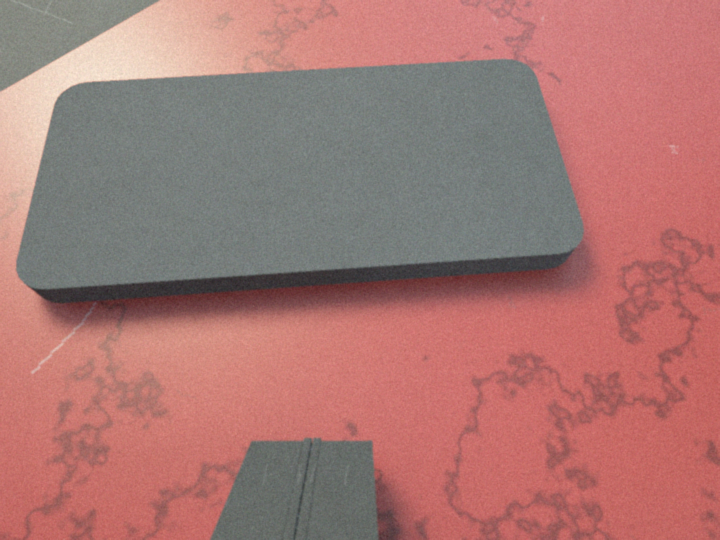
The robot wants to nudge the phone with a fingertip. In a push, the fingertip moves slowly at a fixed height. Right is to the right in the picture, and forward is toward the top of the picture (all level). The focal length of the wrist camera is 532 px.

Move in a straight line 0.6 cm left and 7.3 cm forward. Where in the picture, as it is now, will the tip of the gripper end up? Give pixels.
[302, 187]

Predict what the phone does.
It slides along with almost no turn.

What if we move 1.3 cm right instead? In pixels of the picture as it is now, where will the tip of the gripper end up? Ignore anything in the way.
[374, 460]
